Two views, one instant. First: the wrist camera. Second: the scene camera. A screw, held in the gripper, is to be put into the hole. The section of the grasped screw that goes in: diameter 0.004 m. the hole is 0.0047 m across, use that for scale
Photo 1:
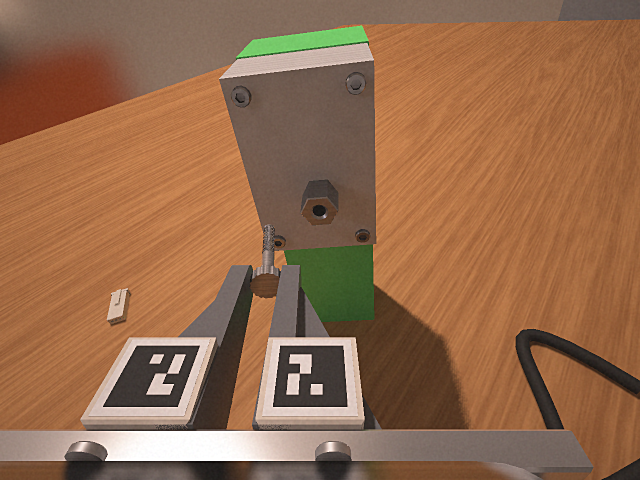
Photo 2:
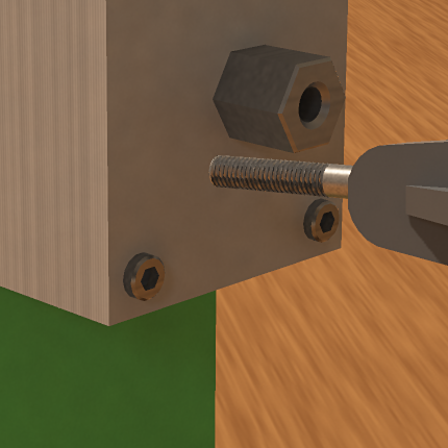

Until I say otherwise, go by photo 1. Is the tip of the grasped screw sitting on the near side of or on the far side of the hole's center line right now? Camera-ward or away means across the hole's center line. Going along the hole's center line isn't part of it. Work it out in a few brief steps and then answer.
Photo 1: tip at [269, 228], hole at [319, 212]
Photo 2: tip at [217, 171], hole at [314, 105]
Let g be the gap along the axis, d the offset away from photo 1's camera, and s the offset to the right in photo 1
s ≈ -16.5 mm
In photo 1 it looks 6.8 mm out along the axis: 0.58 g + 0.81 d + 0.1 s = 6.8
In photo 2 it looks -9.8 mm out along the axis: 0.78 g + 0.01 d + 0.63 s = -9.8
Solving: g = 0.6 mm, d = 10.0 mm
So: far side
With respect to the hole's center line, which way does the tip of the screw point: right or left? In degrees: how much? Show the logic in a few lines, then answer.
Tip at [269, 228]
30 mm back along its center line: [266, 283]
If it were straight, that would be at [254, 292]
The difference has a component of 11.7 px right
At about 3.52 px/mm, that's 11.7 / 3.52 = 3.3 mm
Its rear end leans asin(3.3 / 30) = 6° that way, so its tip points left
So: left, 6°
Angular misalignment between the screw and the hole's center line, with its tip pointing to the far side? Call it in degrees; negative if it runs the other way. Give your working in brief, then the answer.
Tip at [269, 228]
30 mm back along its center line: [266, 283]
If it were straight, that would be at [254, 292]
The difference has a component of 9.1 px to the near side
At about 2.3 px/mm, that's 9.1 / 2.3 = 4.0 mm
Its rear end leans asin(4.0 / 30) = 8° that way, so its tip points to the far side
So: 8
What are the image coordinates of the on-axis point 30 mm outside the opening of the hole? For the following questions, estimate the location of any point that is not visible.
[315, 275]
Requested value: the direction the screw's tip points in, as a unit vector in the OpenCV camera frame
[-0.10, -0.55, 0.83]
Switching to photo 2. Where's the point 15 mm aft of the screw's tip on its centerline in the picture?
[322, 179]
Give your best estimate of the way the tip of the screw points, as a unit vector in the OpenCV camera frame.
[-0.79, -0.07, 0.61]
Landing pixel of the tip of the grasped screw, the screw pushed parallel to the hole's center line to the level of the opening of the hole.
[213, 170]
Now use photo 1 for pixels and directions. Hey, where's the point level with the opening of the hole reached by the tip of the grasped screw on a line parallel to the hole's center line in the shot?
[269, 227]
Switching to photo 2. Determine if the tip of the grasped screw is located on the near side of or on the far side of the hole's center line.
near side
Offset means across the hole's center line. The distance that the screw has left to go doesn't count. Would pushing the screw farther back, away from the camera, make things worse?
No
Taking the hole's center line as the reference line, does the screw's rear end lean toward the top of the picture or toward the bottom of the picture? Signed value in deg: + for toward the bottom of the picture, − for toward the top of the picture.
-8
